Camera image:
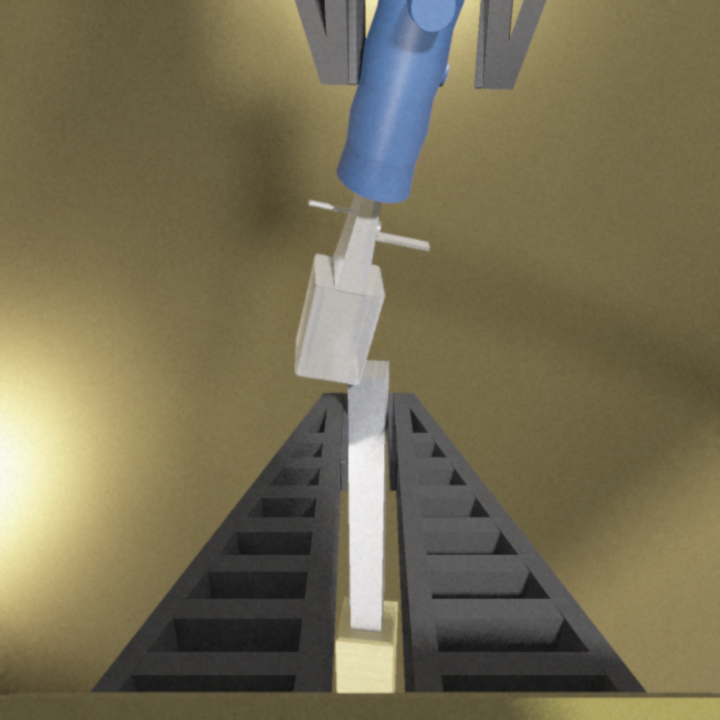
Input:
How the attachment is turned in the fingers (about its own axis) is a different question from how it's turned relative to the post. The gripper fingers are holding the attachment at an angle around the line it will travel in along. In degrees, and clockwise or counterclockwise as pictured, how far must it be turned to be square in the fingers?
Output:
16 degrees, clockwise
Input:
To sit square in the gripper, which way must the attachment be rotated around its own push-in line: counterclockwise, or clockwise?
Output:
It must be rotated clockwise, by 16 degrees.
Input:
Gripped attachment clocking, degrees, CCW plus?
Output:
+16°
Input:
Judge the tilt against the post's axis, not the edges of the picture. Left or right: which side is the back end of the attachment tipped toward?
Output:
Right
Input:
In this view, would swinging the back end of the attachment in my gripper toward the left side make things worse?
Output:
No
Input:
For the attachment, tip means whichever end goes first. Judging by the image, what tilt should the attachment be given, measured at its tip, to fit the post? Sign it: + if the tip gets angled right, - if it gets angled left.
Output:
14°
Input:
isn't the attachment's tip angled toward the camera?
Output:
no
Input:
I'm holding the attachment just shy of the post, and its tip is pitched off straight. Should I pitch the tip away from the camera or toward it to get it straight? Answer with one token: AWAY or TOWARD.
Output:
TOWARD
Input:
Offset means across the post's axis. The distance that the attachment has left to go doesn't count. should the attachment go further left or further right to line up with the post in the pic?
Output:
further right
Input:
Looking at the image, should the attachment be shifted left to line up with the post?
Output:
No
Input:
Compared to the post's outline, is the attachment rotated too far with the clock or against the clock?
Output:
against
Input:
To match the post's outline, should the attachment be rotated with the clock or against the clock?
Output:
with
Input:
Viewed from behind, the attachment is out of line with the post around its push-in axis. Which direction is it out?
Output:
Counterclockwise
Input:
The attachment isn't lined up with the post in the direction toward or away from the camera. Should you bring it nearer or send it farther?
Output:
Farther
